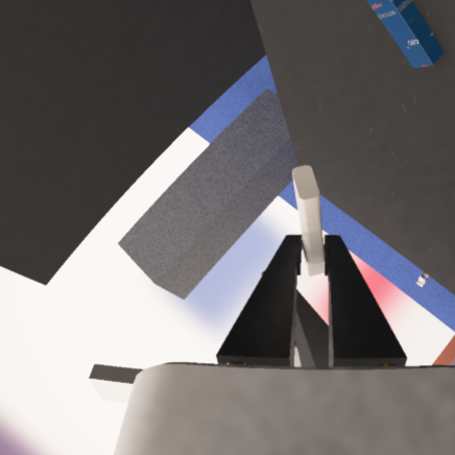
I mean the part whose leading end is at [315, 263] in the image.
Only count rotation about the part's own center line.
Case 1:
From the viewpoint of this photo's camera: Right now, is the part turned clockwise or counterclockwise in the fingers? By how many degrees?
14° counterclockwise

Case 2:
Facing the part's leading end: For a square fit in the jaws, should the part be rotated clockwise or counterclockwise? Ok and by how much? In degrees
14° counterclockwise

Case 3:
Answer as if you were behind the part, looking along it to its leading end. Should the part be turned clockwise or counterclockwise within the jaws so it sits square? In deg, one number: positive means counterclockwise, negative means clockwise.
-14
